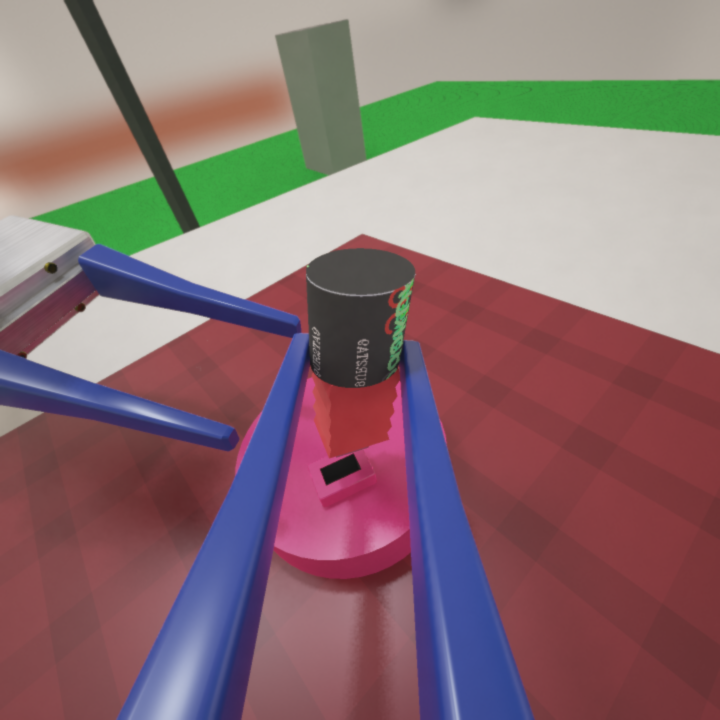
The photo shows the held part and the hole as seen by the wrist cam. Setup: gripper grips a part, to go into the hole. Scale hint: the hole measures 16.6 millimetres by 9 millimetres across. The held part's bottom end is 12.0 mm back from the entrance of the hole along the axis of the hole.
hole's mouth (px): [340, 469]
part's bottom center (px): [349, 446]
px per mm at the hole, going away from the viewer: 2.0
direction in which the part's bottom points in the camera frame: [-0.05, 0.74, 0.67]
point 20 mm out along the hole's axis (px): [330, 443]
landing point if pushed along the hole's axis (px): [354, 461]
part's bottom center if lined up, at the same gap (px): [334, 454]
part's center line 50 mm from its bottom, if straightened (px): [322, 360]

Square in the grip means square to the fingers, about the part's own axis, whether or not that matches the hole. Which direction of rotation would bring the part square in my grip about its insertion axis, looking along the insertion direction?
Clockwise

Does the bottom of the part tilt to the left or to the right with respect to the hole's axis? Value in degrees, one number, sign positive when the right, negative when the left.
-12

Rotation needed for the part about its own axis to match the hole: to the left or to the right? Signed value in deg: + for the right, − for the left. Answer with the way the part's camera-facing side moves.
0

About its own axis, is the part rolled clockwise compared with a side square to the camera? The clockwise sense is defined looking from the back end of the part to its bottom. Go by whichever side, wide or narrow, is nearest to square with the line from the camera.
no

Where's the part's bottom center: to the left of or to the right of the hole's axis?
right

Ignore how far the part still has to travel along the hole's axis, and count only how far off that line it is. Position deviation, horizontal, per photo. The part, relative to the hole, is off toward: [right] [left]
Right

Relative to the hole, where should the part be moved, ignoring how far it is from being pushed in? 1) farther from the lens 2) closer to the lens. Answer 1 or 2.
2

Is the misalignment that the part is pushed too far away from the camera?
Yes
